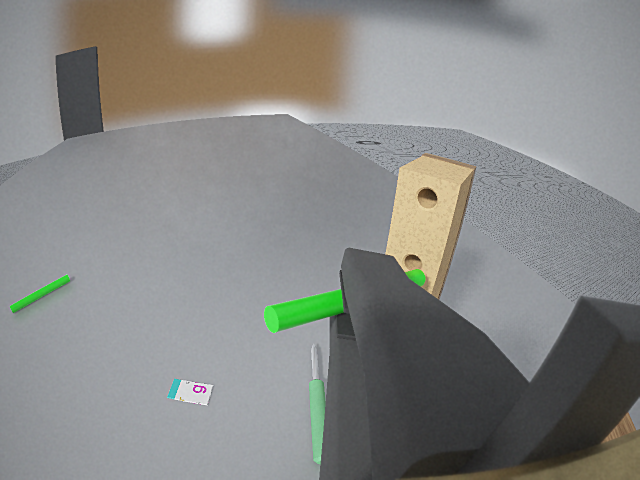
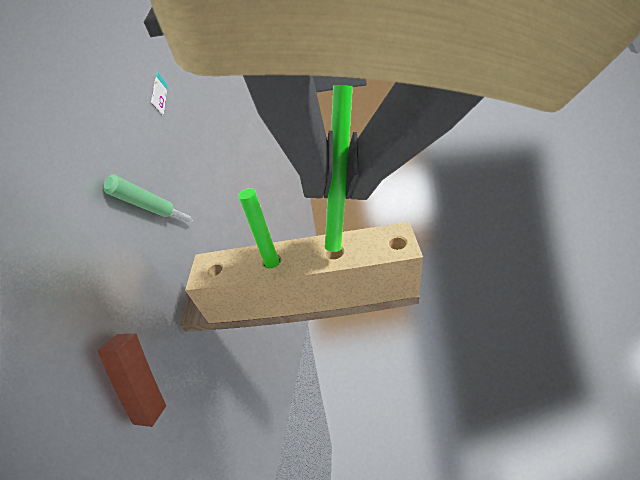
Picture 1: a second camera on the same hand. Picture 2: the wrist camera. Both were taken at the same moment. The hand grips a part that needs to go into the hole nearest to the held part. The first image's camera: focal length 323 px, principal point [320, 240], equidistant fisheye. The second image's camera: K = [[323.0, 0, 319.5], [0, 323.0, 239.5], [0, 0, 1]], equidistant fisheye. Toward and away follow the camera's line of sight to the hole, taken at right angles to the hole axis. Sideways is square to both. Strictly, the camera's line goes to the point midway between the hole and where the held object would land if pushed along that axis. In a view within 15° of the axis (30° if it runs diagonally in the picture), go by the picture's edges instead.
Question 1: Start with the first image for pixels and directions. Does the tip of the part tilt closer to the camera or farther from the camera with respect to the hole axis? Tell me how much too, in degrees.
6° farther
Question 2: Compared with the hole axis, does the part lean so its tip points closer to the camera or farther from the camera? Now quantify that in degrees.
6° farther
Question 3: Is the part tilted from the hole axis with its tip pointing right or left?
right
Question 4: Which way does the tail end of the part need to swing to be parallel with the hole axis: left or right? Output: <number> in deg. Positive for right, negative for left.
+20
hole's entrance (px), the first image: [412, 264]
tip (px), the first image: [417, 277]
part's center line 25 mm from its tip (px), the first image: [384, 288]
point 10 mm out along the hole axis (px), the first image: [405, 273]
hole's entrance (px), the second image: [334, 252]
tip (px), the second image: [332, 247]
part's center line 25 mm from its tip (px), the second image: [336, 200]
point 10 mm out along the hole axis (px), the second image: [331, 238]
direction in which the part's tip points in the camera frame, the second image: [-0.04, 0.91, 0.42]
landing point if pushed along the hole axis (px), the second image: [335, 260]
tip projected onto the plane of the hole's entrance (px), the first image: [424, 268]
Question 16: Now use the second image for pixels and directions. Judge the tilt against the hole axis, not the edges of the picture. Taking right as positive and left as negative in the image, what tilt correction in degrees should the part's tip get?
13°
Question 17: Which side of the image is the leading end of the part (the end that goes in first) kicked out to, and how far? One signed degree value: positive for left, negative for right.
13°
